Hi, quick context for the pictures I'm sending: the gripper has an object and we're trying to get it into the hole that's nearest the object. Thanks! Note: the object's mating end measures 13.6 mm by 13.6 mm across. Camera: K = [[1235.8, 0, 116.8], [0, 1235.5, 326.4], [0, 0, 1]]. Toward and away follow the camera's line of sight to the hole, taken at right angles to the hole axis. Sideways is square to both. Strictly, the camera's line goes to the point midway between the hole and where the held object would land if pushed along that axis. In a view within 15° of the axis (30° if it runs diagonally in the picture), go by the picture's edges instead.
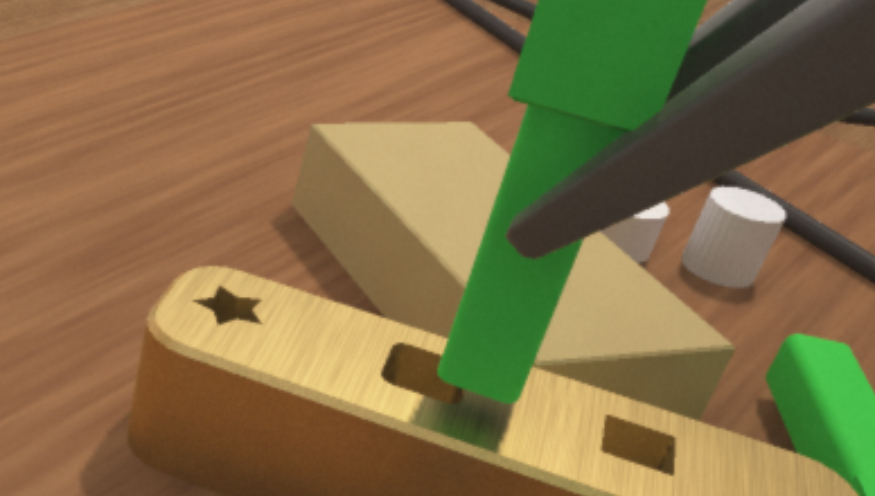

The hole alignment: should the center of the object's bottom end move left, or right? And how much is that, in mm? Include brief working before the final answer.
Leading end at [483, 369], hole at [426, 372]
Gap along the axis ≈ 4.4 mm
Pushed straight in, it lands at [475, 390]
Its miss has a component of 52.6 px right
Scale that way ≈ 6.15 px/mm
Offset = 52.6 / 6.15 = 8.6 mm
Answer: 8.6 mm left
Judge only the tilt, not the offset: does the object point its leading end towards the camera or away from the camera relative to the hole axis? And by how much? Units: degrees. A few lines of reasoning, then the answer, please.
If it were straight, the object would be seen about 59° from end-on
It's seen about 53° from end-on
Its top leans 59 - 53 = 6° towards the camera, so its leading end points away from the camera
Answer: 6 degrees away
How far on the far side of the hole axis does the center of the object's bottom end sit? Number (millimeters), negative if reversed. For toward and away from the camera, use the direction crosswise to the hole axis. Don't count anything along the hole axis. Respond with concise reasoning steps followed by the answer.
Leading end at [483, 369], hole at [426, 372]
Gap along the axis ≈ 4.4 mm
Pushed straight in, it lands at [475, 390]
Its miss has a component of 0.6 px towards the camera
Scale that way ≈ 3.18 px/mm
Offset = 0.6 / 3.18 = 0.2 mm
Answer: -0.2
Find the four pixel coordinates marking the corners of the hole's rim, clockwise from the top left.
[394, 339], [473, 365], [459, 407], [377, 379]
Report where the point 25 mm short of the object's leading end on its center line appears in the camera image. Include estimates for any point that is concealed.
[529, 245]
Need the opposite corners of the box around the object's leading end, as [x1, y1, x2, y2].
[433, 333, 531, 407]
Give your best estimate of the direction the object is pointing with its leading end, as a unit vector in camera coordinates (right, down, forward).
[-0.10, 0.78, 0.62]
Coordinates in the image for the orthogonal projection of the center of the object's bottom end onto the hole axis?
[433, 351]
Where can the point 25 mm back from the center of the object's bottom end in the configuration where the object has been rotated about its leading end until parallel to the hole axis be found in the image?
[531, 239]
